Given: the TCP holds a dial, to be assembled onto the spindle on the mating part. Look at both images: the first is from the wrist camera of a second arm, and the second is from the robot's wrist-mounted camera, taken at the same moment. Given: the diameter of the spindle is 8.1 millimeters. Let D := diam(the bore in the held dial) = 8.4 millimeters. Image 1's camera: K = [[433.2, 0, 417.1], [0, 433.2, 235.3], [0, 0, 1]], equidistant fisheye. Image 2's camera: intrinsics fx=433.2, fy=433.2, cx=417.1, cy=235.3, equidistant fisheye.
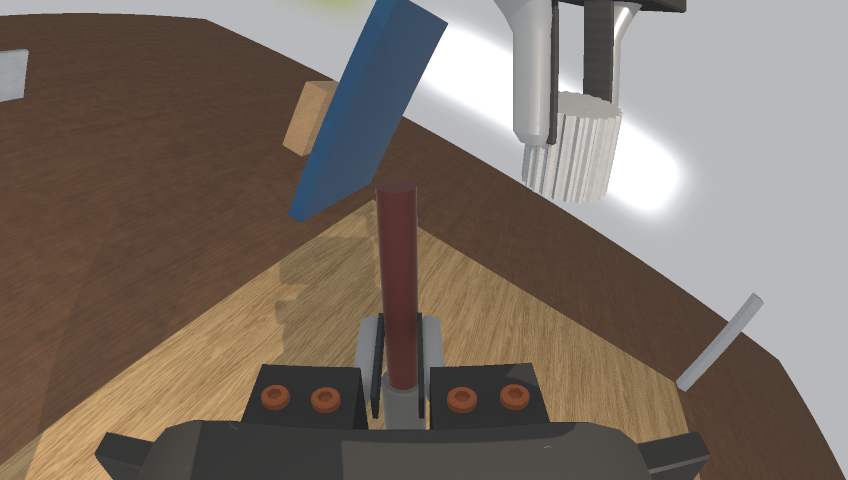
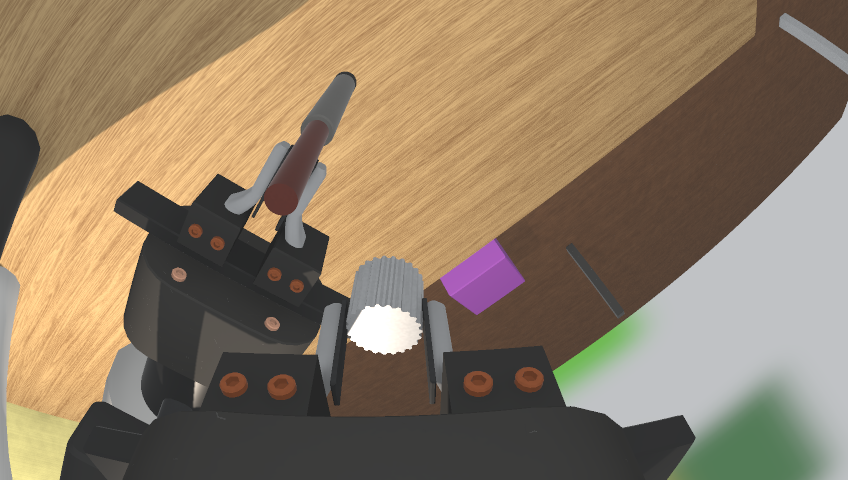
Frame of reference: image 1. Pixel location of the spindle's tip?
[396, 185]

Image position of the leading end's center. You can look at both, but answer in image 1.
[564, 181]

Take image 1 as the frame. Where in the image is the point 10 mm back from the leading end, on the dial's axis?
[572, 132]

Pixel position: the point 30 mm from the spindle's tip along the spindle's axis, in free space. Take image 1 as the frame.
[392, 28]

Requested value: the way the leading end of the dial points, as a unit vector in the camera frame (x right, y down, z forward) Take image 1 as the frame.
[0.01, 0.83, 0.56]

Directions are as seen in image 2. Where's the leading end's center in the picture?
[388, 282]

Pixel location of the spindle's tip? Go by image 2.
[280, 199]

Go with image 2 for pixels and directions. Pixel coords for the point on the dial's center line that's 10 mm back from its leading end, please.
[385, 312]

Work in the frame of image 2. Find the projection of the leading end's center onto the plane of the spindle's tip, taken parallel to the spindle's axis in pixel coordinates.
[389, 276]

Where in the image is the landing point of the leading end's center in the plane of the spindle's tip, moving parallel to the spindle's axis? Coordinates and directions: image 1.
[563, 192]

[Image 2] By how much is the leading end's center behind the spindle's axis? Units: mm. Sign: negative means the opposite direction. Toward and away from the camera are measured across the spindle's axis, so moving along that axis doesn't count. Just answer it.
14.8

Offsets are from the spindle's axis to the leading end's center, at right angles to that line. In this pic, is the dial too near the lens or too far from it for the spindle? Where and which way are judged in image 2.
Too far

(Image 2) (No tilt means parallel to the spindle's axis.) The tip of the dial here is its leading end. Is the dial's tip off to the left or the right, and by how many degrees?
The right, 2°

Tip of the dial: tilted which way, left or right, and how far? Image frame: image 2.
2° to the right

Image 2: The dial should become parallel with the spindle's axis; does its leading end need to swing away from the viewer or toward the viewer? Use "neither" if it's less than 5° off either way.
away

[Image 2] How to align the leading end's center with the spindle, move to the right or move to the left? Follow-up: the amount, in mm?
left, 29.0 mm
